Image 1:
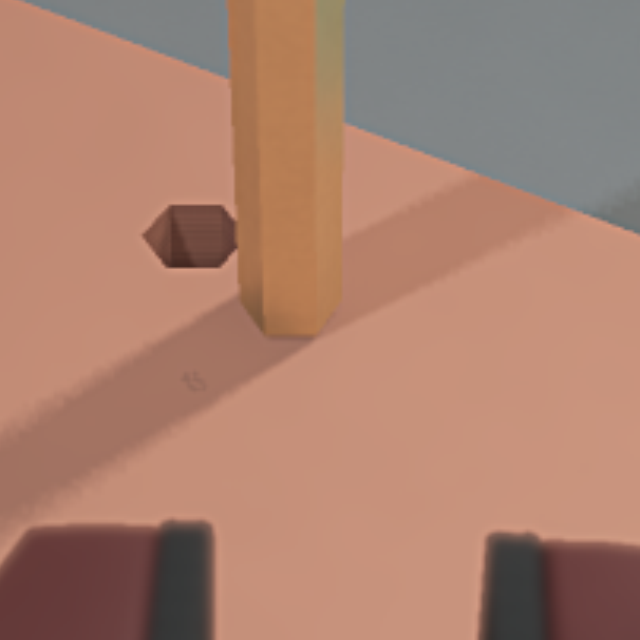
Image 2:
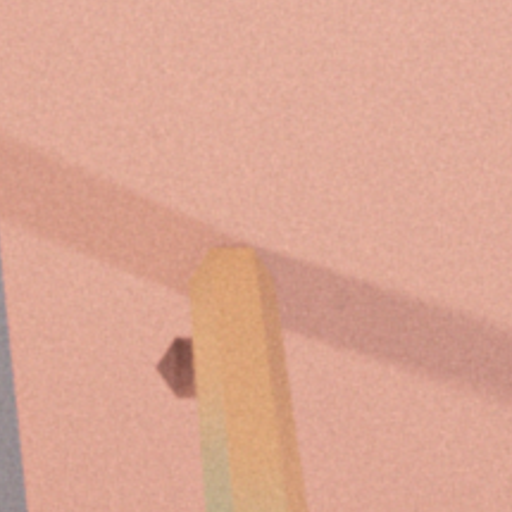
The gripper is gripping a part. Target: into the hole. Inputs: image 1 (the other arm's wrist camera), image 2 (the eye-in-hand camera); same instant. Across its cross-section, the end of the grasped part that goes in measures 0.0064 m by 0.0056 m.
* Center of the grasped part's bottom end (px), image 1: [290, 304]
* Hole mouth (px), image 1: [194, 235]
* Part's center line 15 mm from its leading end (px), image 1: [288, 147]
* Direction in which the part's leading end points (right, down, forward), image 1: [0.01, 0.65, 0.76]
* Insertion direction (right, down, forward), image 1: [-0.01, 0.74, 0.67]
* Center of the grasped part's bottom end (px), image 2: [231, 278]
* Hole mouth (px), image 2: [198, 368]
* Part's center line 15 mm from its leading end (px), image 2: [243, 387]
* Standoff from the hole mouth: 0.5 mm
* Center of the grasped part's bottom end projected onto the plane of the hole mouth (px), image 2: [231, 274]
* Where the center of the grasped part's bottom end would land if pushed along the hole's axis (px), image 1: [290, 309]
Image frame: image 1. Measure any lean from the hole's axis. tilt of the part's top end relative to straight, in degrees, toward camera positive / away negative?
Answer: +7°
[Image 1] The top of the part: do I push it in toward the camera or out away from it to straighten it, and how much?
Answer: Out away from the camera, 7 degrees
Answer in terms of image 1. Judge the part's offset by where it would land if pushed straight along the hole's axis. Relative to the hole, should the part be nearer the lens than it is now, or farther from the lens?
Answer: Farther
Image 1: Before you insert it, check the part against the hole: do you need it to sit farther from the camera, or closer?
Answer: Farther
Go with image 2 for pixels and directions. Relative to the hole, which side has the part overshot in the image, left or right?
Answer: Right
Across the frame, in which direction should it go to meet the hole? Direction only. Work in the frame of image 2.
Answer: left
